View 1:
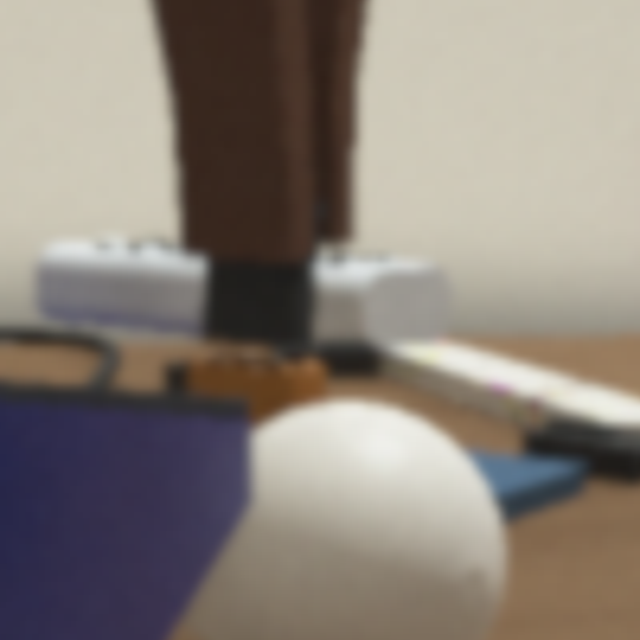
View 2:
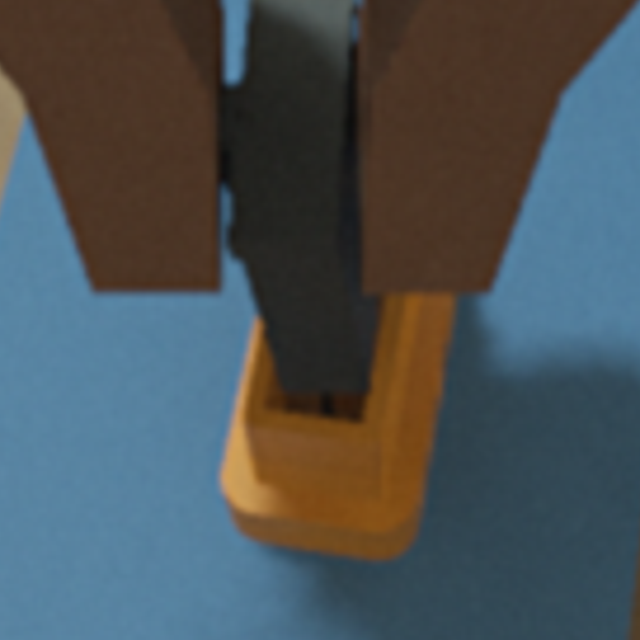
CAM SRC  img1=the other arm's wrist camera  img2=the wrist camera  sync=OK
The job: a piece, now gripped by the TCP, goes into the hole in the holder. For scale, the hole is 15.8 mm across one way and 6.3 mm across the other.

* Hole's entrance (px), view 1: (256, 361)
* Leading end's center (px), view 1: (257, 345)
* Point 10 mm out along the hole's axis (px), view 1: (257, 291)
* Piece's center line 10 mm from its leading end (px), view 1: (260, 274)
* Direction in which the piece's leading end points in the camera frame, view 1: [-0.06, 0.99, 0.12]
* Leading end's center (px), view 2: (334, 284)
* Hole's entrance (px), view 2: (335, 303)
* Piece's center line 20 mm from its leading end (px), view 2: (292, 116)
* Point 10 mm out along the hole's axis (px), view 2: (327, 227)
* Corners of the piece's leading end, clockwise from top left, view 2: (298, 180), (384, 179), (372, 394), (282, 394)
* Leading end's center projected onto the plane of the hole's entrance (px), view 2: (336, 301)
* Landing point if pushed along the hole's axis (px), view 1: (256, 361)
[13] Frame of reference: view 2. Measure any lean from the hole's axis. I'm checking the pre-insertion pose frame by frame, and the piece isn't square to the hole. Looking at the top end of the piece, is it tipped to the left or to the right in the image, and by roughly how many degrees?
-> To the left, about 4°
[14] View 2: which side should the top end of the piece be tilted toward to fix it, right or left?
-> right
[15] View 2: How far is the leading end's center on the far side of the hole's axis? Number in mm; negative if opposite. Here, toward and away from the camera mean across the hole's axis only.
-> 0.1
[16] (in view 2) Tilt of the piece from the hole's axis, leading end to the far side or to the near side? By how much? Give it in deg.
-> Near side, 1°
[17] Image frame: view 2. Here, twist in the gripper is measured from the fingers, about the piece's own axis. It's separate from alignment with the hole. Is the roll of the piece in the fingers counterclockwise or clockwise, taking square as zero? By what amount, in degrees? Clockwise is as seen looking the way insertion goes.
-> Clockwise, 4°
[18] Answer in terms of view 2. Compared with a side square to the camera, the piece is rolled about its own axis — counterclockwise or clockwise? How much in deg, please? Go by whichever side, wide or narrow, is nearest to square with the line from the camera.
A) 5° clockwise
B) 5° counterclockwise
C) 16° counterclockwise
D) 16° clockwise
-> D
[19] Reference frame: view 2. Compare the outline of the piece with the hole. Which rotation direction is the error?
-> Counterclockwise
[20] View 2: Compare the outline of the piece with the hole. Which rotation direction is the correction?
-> Clockwise
